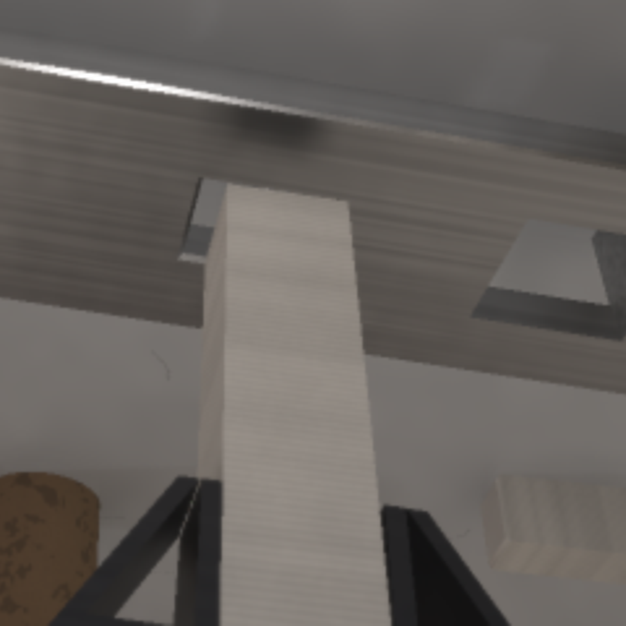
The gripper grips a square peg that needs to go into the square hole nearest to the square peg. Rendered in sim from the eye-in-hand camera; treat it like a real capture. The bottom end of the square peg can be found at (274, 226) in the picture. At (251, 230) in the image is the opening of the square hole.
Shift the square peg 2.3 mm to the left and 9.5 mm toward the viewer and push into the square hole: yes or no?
No. That move goes the wrong way. Swing the square peg's back end 2° away from the viewer, pivoting on its leading end. Move the square peg 2.3 mm to the left and 9.5 mm away from the viewer. Then guide it straight in.
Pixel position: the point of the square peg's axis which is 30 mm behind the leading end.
(283, 543)
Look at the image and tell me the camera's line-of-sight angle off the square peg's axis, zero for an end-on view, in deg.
49°
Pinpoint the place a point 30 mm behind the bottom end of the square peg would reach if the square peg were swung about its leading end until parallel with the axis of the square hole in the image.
(271, 550)
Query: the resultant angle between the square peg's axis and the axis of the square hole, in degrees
3°
